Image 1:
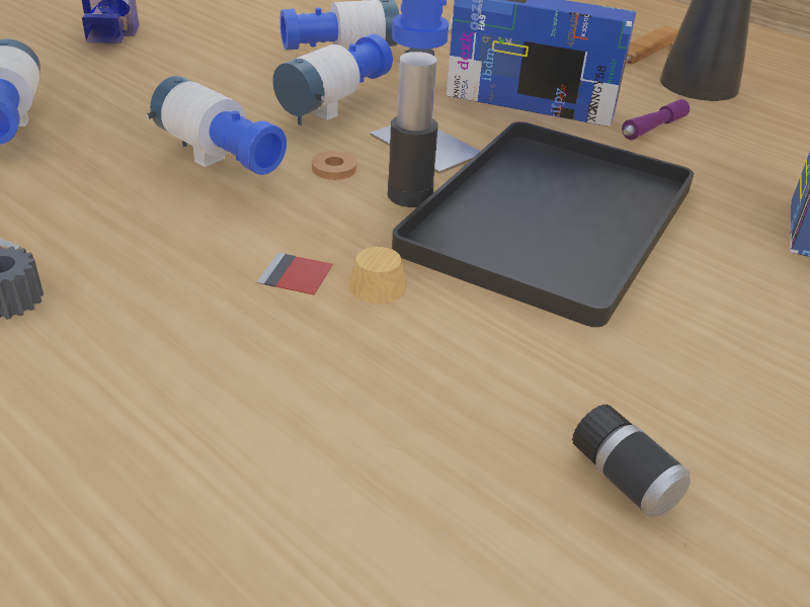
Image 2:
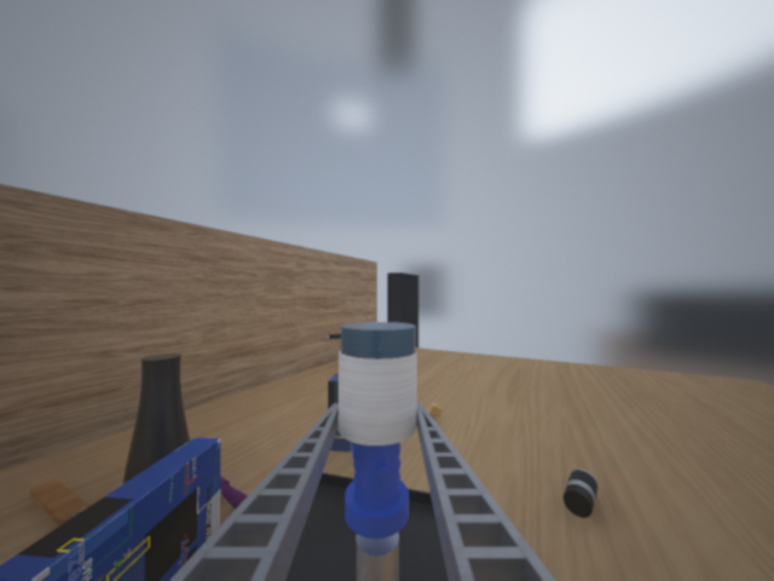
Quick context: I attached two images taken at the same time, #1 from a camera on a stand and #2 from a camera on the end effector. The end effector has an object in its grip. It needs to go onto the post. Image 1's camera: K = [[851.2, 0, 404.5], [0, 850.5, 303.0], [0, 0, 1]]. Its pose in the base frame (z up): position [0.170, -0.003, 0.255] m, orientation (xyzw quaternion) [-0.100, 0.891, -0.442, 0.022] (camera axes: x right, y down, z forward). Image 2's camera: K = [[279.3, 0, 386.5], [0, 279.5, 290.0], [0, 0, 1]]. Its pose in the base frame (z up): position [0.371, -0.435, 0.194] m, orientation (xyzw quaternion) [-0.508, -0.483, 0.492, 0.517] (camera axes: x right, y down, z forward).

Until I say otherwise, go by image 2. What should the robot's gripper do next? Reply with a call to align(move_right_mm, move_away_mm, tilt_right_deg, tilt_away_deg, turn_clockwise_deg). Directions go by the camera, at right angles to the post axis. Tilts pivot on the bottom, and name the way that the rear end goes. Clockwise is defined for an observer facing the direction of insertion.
align(0.3, 0.0, 0, 0, 0)
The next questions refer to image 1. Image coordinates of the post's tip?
(418,58)
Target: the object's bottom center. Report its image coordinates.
(419,38)
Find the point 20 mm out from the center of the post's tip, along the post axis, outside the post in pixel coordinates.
(420,21)
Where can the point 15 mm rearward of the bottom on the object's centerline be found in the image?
(421,9)
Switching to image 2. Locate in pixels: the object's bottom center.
(376,512)
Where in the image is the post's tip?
(377,536)
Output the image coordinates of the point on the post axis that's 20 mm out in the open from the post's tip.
(377,491)
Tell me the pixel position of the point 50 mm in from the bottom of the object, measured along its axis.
(377,402)
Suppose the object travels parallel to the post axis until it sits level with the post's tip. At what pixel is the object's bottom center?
(376,536)
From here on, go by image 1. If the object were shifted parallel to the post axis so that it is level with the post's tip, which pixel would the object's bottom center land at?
(418,58)
